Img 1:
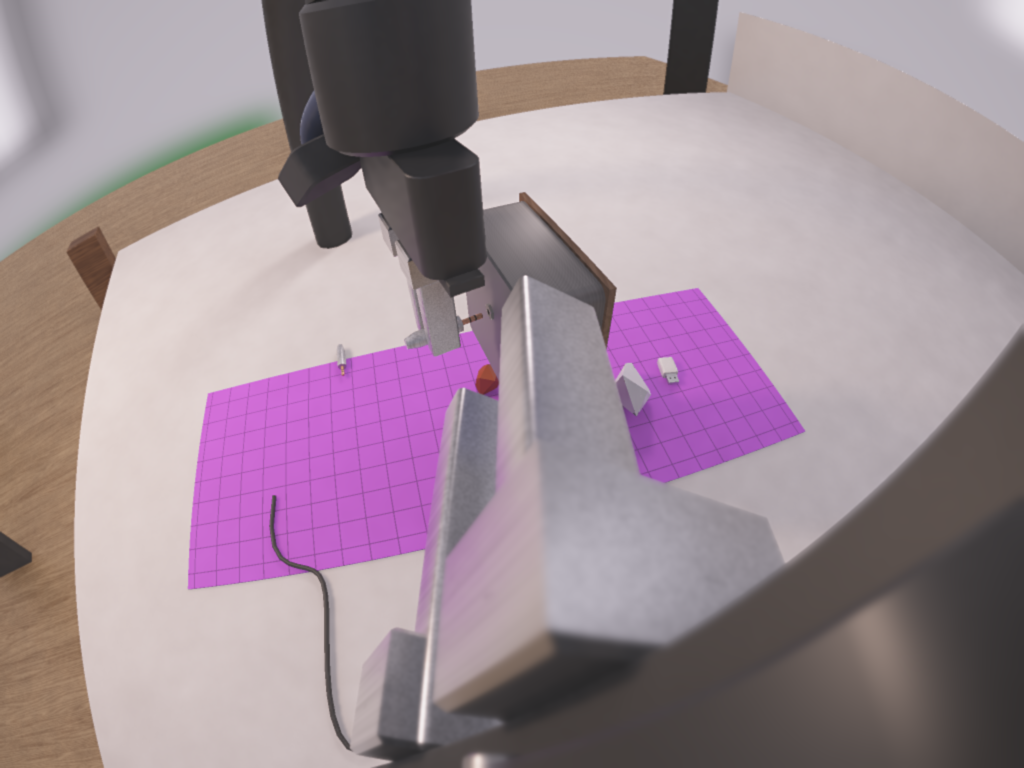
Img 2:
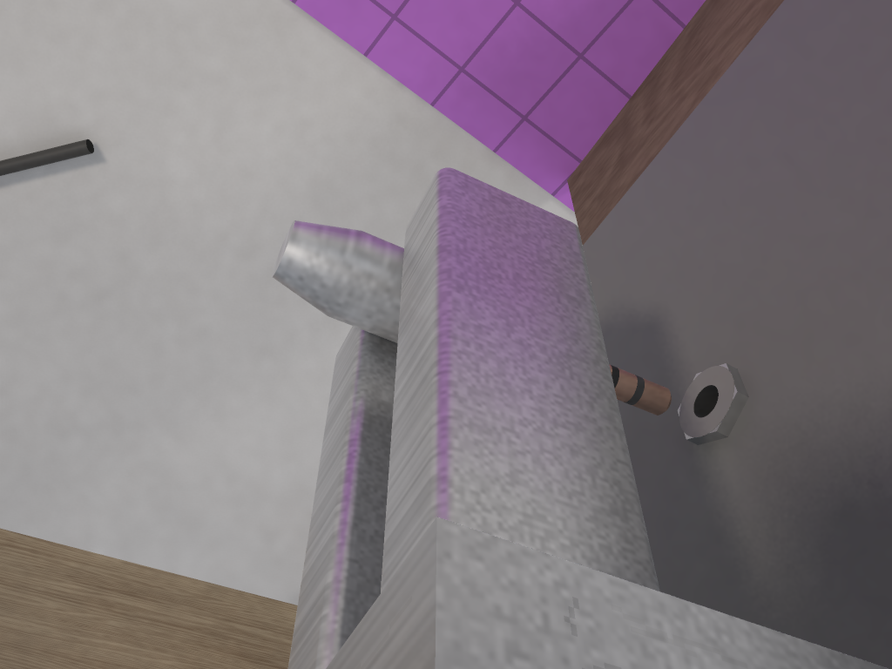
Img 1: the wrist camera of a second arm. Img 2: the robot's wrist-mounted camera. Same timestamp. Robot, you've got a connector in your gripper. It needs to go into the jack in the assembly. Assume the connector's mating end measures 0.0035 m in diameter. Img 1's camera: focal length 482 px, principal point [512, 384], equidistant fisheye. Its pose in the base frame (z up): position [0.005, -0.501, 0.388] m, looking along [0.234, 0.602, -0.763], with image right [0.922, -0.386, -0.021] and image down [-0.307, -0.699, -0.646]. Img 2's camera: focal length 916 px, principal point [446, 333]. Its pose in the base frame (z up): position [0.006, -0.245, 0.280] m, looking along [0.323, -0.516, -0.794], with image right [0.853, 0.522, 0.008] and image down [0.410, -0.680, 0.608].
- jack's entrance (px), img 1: [488, 312]
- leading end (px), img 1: [482, 315]
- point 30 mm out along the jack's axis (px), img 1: [441, 326]
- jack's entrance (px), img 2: [706, 401]
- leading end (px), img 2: [665, 403]
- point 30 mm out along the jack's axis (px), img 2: [499, 296]
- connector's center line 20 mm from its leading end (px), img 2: [519, 344]
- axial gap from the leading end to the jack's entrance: 4.8 mm
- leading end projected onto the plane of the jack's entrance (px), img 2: [695, 418]
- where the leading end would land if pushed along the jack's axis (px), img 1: [489, 313]
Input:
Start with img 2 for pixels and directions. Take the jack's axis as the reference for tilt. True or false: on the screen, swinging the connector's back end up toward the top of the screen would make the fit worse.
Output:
False
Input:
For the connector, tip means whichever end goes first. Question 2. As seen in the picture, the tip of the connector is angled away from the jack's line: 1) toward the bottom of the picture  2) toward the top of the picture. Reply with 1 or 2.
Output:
2
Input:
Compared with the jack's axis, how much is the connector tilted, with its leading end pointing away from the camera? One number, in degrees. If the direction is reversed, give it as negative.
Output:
-3
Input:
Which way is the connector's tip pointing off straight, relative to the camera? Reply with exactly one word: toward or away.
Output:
toward
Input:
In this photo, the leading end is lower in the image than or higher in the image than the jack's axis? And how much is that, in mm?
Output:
2.4 mm lower
